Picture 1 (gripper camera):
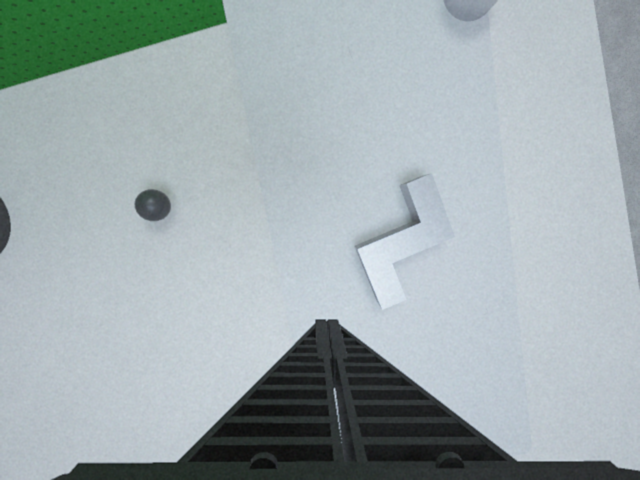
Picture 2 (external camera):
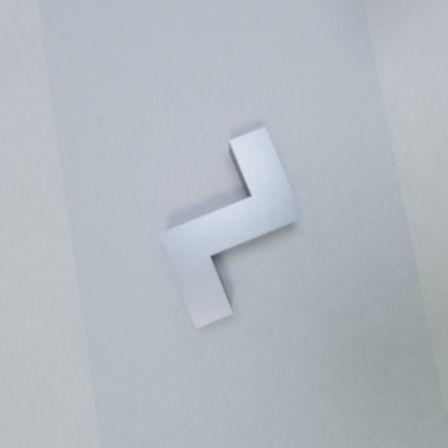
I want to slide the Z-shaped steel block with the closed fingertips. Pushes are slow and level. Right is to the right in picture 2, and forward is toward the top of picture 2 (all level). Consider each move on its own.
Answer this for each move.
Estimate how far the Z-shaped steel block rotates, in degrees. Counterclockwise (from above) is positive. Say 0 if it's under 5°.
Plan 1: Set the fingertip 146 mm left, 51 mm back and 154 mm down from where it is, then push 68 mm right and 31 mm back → 30
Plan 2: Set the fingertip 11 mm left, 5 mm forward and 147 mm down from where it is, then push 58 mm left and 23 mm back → 0
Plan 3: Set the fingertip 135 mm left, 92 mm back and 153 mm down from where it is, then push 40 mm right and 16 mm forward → 14
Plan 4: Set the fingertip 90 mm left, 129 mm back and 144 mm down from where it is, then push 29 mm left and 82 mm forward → -25
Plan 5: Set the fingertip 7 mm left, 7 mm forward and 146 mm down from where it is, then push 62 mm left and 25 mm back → 0
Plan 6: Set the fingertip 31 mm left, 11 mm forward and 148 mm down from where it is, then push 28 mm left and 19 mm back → 0
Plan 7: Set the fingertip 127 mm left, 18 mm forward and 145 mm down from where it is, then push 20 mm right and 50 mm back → 19
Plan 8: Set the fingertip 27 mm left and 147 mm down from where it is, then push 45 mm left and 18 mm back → 0
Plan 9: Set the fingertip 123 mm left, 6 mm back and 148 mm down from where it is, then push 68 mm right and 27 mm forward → -21
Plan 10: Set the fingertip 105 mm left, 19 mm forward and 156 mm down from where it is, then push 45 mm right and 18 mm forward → -26
